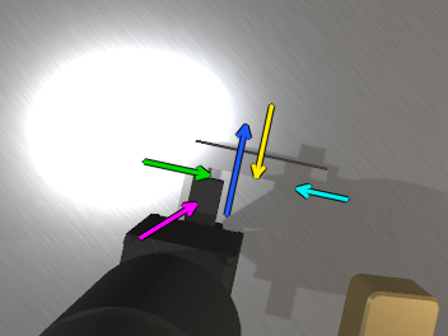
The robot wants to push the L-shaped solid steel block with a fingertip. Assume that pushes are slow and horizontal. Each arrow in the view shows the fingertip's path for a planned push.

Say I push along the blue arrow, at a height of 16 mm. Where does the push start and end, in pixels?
From [226, 214] to [245, 126]

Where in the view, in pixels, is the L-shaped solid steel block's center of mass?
[234, 178]

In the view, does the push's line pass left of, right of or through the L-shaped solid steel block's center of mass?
Through it

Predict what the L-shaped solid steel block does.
It slides along with almost no turn.
